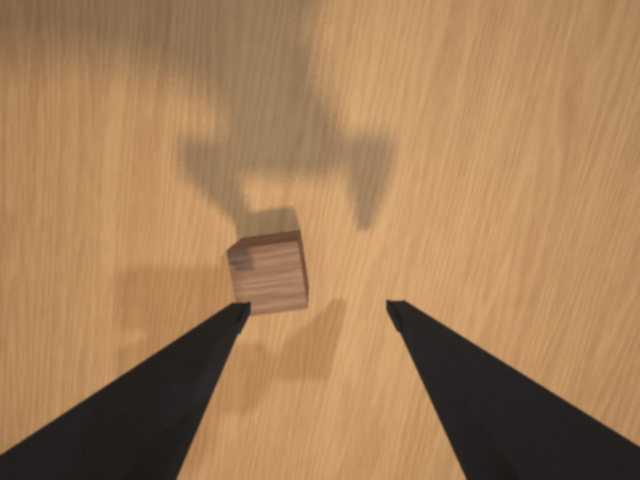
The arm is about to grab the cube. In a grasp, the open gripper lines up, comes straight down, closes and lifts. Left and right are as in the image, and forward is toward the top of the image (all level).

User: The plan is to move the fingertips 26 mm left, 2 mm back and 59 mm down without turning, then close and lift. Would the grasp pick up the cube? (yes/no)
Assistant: yes

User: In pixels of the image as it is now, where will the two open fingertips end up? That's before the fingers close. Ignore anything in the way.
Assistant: [227, 276] and [327, 275]

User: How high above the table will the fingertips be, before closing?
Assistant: 11 mm

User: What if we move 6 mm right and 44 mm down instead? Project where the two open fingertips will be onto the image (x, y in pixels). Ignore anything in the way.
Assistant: [274, 279] and [380, 278]

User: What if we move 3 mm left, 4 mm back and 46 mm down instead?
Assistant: [260, 284] and [366, 283]

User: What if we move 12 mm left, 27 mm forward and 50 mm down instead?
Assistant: [244, 233] and [351, 231]

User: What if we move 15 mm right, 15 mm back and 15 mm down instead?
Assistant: [285, 323] and [407, 321]
